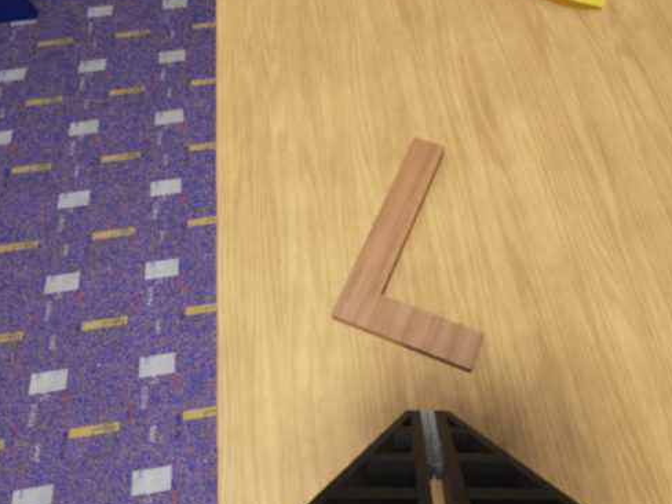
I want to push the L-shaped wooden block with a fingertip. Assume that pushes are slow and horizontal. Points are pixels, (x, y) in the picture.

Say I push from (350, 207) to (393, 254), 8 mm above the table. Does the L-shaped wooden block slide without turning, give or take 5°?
Yes
